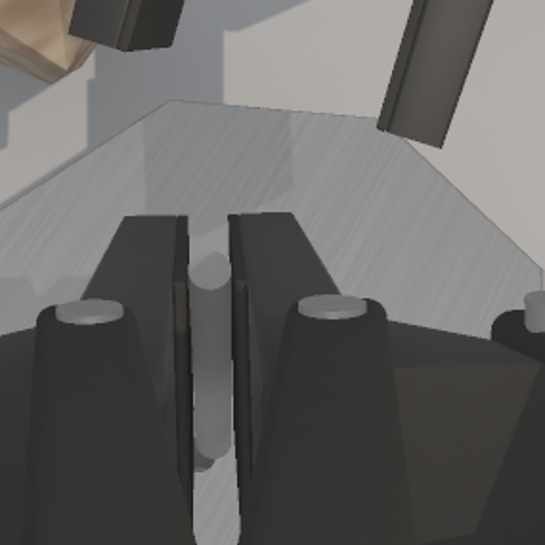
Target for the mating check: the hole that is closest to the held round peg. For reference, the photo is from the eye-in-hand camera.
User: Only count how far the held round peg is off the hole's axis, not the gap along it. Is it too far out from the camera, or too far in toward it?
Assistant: Too far in toward the camera, 1.5 mm.
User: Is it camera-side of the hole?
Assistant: Yes.
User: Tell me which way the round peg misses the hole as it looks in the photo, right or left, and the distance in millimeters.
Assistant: Right, 1.9 millimeters
